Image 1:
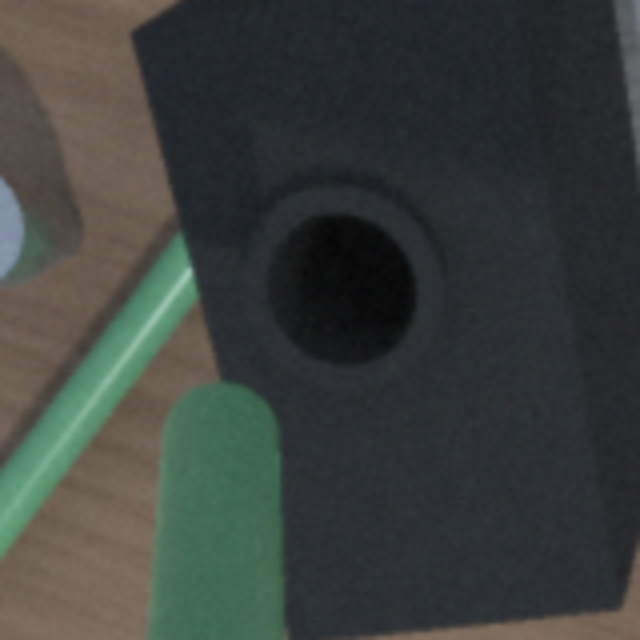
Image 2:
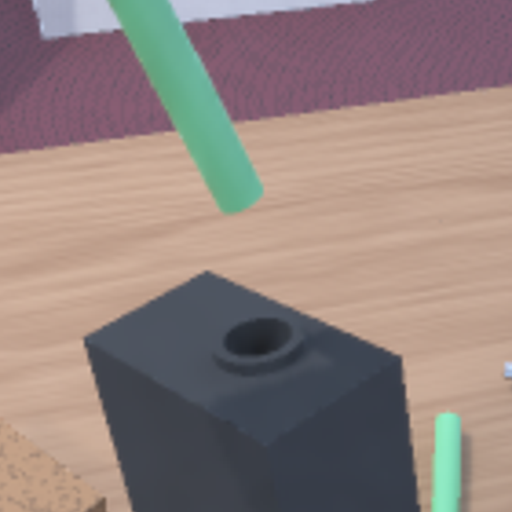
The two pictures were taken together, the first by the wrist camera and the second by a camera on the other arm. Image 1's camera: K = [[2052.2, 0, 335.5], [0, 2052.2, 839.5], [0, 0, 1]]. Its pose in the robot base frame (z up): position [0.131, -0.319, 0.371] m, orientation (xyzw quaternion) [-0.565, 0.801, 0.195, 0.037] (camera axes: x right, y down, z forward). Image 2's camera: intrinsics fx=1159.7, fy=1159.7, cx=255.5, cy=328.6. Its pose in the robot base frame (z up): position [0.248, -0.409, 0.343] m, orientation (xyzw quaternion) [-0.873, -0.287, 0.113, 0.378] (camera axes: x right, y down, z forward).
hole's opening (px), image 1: [341, 291]
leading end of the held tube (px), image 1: [220, 437]
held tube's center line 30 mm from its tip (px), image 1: [216, 601]
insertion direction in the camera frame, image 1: [0.23, -0.53, 0.82]
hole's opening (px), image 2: [257, 336]
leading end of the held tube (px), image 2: [241, 198]
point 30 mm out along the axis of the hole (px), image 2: [232, 209]
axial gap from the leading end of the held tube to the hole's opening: 29.8 mm
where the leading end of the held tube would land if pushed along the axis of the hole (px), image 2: [265, 323]
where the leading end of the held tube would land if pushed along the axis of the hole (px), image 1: [303, 326]

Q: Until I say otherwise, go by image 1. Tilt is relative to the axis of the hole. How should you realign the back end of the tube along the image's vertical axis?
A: Tilt it up

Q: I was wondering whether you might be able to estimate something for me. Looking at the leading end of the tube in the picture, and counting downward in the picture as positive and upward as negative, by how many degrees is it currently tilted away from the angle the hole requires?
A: -2°

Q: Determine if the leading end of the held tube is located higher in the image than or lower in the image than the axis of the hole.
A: lower

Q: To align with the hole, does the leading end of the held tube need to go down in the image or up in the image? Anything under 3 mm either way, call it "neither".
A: up

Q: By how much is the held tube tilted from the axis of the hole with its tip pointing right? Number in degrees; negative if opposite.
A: -15

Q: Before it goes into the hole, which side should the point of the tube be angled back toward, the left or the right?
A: It should be angled back toward the right.

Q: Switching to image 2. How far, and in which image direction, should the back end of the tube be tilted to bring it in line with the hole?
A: 15° to the right

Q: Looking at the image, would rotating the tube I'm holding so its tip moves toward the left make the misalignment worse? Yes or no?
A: No
